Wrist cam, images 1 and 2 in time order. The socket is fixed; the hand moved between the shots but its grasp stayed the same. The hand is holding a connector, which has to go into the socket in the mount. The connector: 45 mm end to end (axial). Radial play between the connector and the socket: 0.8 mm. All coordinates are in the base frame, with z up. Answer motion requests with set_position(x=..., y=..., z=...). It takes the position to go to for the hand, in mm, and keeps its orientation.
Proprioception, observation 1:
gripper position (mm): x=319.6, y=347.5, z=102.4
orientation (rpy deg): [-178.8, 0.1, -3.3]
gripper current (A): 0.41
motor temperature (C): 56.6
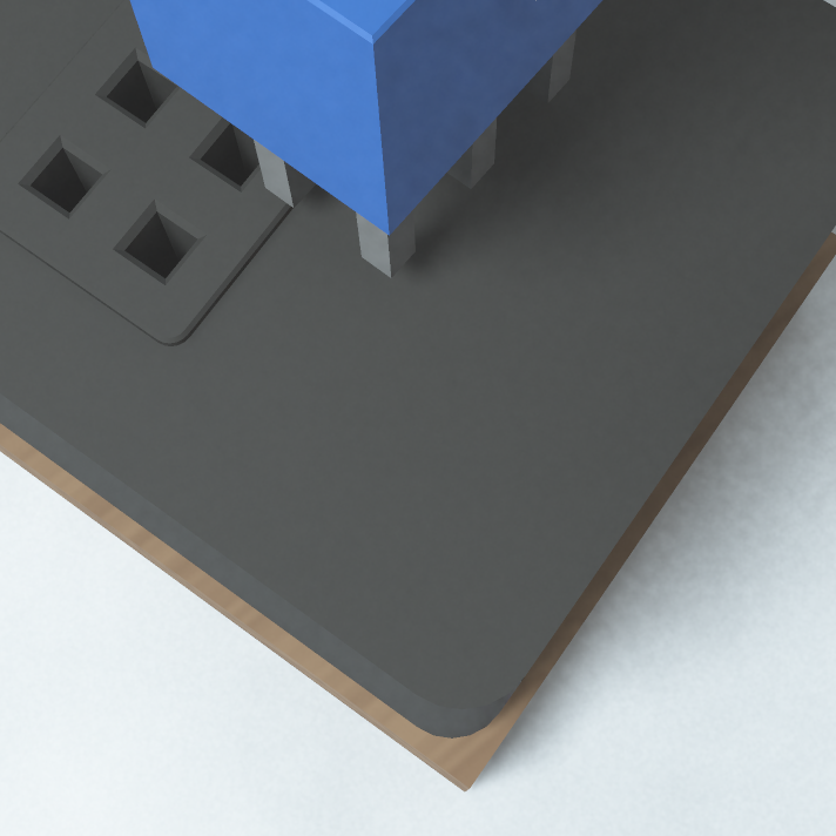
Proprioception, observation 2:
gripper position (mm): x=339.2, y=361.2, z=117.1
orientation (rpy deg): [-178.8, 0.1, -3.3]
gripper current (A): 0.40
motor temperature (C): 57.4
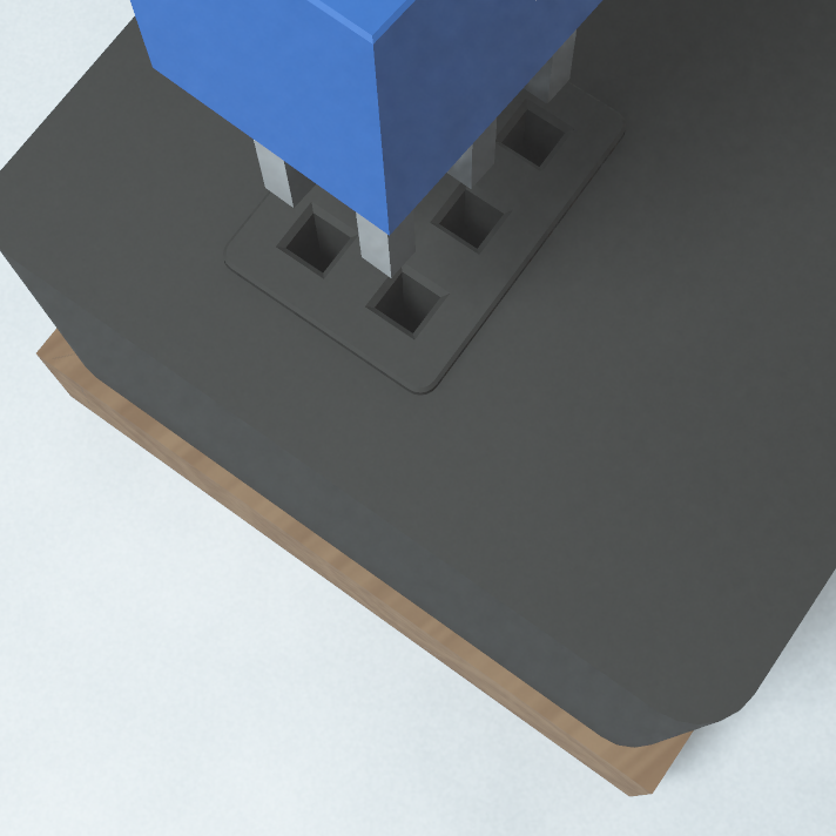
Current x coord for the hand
339.2 mm
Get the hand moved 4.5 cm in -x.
set_position(x=294.2, y=361.2, z=117.1)
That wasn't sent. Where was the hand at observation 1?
x=319.6, y=347.5, z=102.4
